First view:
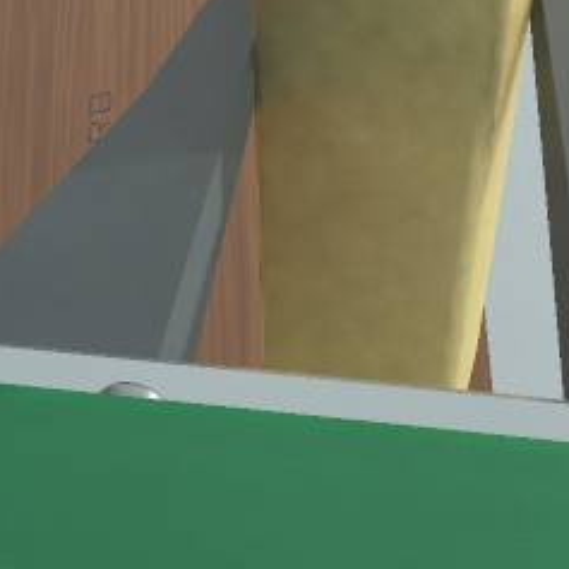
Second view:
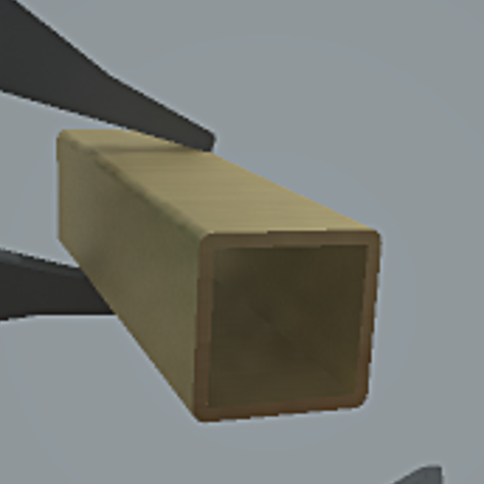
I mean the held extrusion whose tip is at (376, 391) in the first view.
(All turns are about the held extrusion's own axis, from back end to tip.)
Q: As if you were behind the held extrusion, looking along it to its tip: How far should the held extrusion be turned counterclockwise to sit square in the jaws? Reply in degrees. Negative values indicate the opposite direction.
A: 15

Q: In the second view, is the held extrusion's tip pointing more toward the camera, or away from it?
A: Toward

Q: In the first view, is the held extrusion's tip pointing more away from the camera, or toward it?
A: Away
